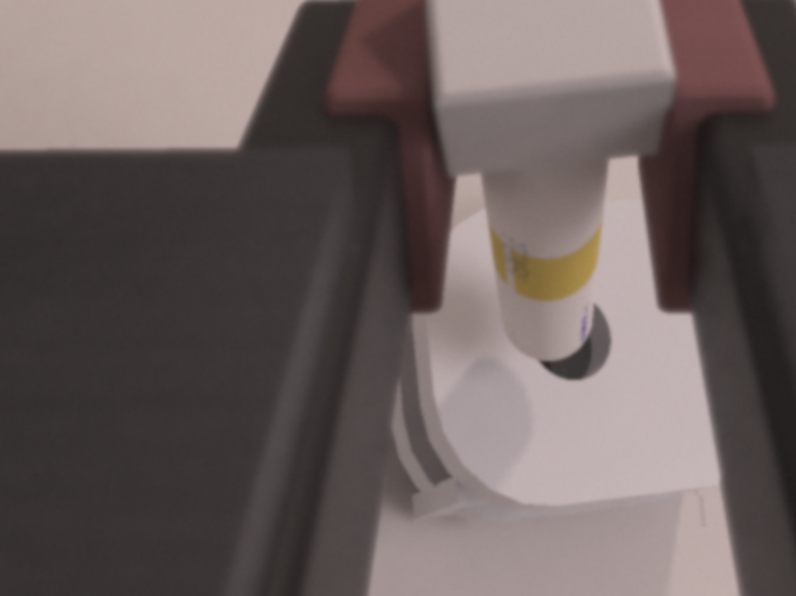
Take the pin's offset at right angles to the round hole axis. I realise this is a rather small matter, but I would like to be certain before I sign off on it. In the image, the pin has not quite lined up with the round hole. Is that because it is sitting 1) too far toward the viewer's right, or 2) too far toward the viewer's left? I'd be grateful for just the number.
2
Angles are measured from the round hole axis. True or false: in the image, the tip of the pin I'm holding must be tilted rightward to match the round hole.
False
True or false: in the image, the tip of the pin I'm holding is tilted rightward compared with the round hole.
True
